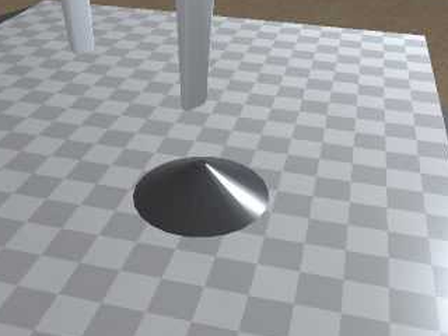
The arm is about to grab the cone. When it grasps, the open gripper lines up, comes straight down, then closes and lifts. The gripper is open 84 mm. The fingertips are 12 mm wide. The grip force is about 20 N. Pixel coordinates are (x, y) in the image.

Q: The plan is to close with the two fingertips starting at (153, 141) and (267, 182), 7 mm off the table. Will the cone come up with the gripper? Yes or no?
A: No
